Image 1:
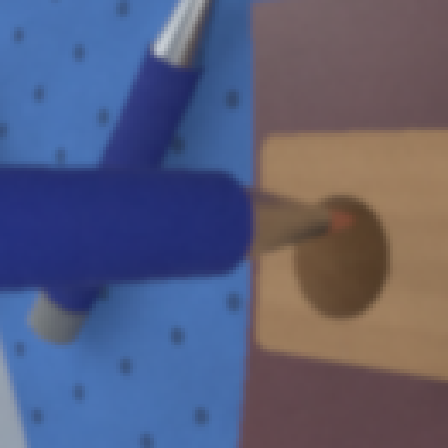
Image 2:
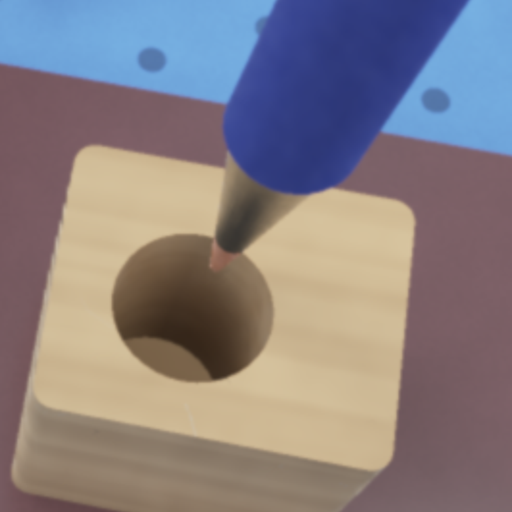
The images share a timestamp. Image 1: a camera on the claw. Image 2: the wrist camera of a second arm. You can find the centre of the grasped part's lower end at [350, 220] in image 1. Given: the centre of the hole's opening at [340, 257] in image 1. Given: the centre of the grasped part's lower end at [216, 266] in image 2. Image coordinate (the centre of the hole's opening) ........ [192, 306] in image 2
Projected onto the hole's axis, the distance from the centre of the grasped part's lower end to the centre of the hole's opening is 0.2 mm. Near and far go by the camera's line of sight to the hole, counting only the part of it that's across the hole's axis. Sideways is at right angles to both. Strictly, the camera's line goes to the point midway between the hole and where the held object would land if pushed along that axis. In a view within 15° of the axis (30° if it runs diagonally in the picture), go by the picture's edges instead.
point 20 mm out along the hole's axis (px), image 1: [269, 258]
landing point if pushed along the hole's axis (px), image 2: [215, 266]

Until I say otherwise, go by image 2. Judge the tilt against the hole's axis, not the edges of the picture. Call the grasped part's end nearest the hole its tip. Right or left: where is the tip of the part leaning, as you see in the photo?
left
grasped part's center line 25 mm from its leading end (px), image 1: [264, 222]

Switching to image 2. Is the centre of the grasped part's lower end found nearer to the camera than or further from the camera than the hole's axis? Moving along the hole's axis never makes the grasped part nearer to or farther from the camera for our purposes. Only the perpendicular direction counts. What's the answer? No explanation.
further

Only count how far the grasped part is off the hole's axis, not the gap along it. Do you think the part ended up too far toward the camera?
No

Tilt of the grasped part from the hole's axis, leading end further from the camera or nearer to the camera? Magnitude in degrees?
0.8° further

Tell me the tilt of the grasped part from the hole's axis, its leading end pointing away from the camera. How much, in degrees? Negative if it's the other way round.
0.8
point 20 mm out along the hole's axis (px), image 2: [223, 239]
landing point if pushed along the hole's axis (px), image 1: [351, 220]

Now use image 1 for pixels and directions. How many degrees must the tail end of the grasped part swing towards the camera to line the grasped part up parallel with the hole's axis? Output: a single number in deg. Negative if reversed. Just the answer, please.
-1.8

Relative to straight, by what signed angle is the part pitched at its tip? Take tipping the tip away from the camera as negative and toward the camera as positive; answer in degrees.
-1.8°
